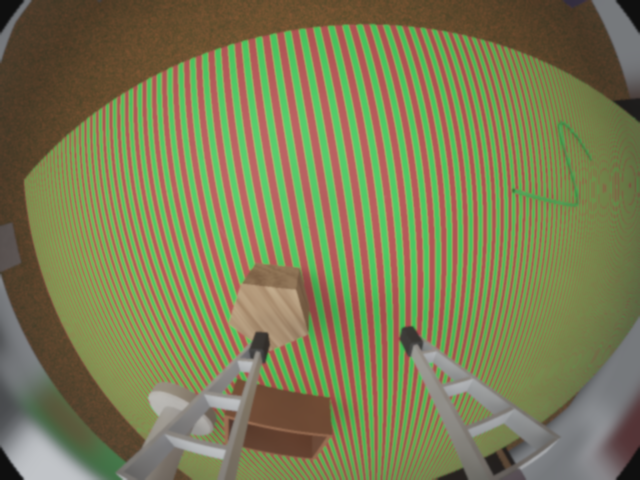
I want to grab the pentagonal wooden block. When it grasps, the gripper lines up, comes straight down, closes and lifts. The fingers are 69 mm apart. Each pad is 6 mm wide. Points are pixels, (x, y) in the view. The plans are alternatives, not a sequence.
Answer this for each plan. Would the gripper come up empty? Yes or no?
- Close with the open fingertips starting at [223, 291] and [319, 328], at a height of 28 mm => No
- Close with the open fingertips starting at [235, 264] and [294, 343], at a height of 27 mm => No
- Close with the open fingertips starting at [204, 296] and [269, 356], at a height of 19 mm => Yes
